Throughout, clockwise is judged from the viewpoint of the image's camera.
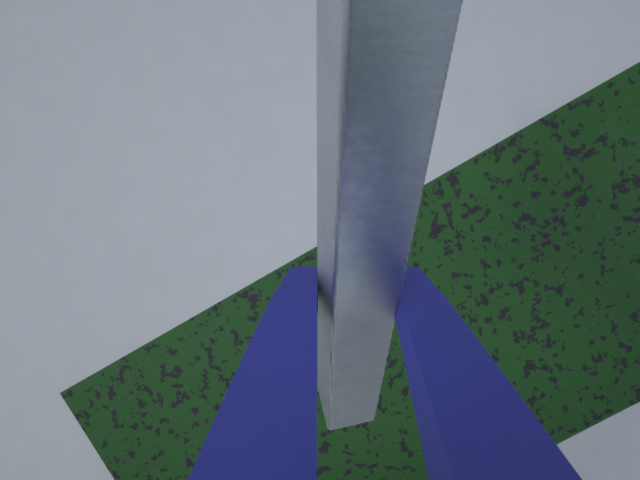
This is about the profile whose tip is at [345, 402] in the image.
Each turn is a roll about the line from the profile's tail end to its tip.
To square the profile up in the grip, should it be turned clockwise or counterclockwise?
Clockwise
